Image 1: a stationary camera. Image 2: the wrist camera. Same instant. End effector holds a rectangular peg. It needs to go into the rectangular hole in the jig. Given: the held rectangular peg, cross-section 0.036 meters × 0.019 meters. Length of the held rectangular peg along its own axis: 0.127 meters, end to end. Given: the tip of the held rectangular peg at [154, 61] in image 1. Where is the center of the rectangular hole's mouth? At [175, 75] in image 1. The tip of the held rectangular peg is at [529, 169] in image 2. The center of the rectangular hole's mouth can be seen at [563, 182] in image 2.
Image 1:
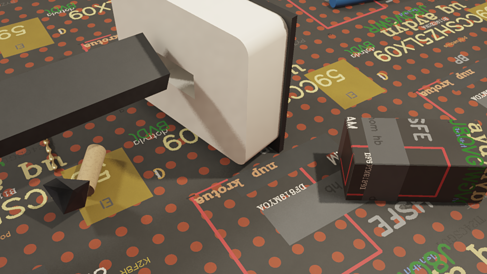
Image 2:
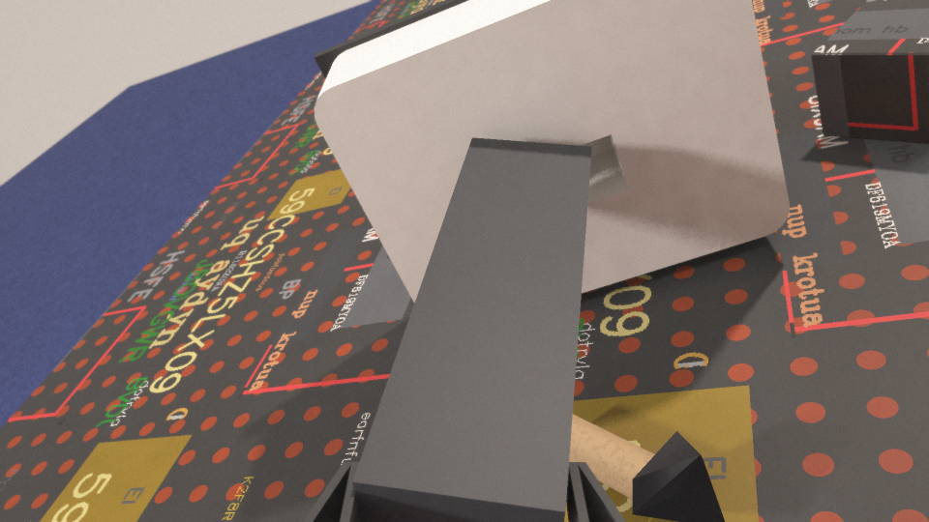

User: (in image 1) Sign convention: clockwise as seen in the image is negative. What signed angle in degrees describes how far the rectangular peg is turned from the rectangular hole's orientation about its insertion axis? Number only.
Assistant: -22
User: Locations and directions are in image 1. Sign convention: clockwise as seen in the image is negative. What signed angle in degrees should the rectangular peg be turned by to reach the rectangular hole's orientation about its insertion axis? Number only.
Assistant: 22
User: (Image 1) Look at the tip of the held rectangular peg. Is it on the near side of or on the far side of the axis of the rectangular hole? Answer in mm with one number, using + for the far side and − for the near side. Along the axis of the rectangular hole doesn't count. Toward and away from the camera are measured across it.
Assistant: -3.3
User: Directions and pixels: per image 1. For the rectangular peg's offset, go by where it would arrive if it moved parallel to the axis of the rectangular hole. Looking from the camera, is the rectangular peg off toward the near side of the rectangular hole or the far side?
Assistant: Near side
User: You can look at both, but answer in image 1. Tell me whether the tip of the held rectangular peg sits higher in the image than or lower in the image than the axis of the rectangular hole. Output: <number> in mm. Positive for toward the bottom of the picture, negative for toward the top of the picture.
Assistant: -15.1
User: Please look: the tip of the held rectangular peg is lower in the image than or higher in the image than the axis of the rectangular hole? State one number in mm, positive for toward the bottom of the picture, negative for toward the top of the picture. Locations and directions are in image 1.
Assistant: -15.1
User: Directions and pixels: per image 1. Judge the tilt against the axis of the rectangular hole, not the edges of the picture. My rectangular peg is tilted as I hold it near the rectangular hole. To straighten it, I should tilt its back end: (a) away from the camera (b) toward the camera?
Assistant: b
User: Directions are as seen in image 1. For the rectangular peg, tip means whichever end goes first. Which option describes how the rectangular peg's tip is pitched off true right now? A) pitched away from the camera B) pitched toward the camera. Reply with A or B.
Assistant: B
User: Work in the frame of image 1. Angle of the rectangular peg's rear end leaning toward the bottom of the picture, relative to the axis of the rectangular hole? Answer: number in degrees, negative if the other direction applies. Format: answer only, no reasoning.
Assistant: -7
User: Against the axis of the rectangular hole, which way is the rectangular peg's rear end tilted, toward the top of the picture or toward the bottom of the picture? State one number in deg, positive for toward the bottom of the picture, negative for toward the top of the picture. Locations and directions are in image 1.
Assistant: -7
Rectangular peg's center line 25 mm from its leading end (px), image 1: [120, 73]
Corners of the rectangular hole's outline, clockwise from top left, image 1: [156, 51], [193, 74], [195, 99], [159, 76]
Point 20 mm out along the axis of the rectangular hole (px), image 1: [153, 88]
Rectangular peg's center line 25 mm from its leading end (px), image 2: [521, 213]
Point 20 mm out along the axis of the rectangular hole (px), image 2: [570, 212]
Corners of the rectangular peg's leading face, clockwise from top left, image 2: [472, 137], [592, 146], [586, 200], [472, 191]
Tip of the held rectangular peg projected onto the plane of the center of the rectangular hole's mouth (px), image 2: [527, 155]
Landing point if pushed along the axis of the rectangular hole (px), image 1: [166, 54]
